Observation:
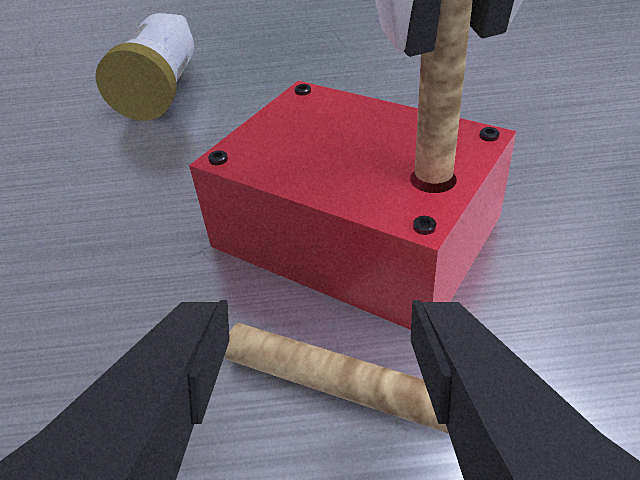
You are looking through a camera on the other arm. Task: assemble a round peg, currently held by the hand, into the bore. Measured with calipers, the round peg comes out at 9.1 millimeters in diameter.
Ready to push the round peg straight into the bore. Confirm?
Yes. It's lined up and straight, so push it straight in.
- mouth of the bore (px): (433, 179)
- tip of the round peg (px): (433, 172)
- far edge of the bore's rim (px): (434, 165)
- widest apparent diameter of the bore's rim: 47 px
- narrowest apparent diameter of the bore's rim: 27 px
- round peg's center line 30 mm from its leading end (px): (443, 51)
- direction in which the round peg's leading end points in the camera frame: [0.07, 0.74, 0.67]
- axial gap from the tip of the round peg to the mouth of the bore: 2.1 mm
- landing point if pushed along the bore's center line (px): (433, 179)
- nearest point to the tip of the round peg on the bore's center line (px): (433, 172)
